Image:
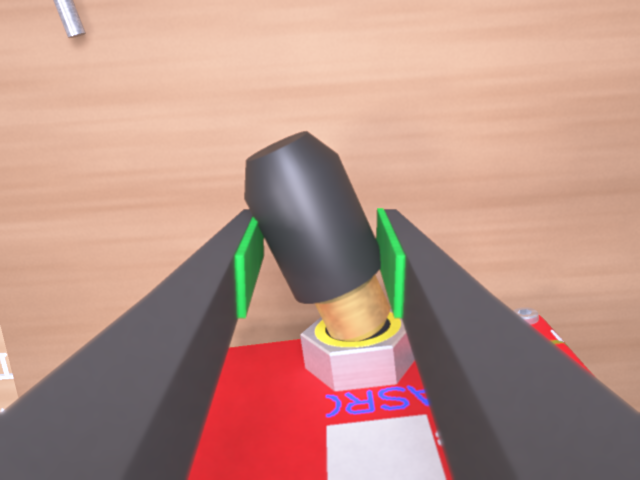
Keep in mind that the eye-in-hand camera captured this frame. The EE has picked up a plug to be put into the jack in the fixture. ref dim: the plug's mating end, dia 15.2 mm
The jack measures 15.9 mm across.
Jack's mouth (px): (357, 326)
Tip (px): (363, 327)
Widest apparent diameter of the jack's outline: 66 px
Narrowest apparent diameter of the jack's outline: 29 px
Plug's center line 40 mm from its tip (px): (289, 172)
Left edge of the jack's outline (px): (324, 330)
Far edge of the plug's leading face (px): (362, 317)
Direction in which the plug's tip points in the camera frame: [0.41, 0.86, 0.29]
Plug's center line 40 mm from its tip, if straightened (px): (342, 155)
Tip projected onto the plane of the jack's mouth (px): (364, 334)
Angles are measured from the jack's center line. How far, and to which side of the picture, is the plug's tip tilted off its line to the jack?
17.0° to the right
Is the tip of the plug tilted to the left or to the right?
The tip is tilted to the right.
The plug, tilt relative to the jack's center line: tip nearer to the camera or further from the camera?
Further
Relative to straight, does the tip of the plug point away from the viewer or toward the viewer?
away
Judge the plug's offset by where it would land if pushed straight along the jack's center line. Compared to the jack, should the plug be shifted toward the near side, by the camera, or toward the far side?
Toward the far side, 4.6 mm.
